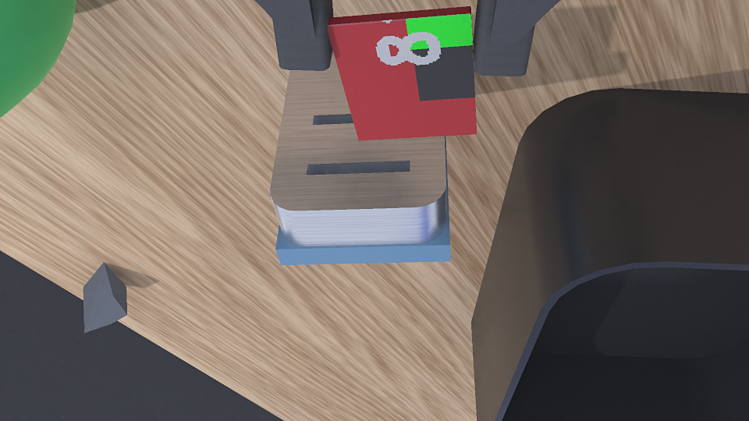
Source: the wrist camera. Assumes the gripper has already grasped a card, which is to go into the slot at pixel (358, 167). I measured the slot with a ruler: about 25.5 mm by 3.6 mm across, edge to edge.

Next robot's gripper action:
Tilt the card's rear end 4.1° right and 6.8° away from the camera, pivoting on its leading end. Move the card 13.9 mm left and 15.2 mm away from the camera. Then guide it straight in.
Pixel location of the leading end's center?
x=417, y=134
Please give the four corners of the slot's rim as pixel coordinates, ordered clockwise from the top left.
x=307, y=164, x=409, y=160, x=409, y=171, x=306, y=175
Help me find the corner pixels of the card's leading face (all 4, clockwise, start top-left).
x=359, y=133, x=476, y=126, x=476, y=134, x=358, y=141
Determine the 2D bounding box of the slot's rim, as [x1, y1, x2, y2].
[306, 160, 409, 175]
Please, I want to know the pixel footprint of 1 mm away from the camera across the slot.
3.0
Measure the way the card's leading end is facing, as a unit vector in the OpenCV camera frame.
[0.15, 0.51, 0.84]
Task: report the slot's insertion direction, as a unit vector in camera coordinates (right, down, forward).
[0.09, 0.62, 0.78]
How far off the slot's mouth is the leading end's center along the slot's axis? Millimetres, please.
24.6 mm
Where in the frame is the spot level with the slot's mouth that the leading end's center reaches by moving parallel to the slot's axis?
x=421, y=209
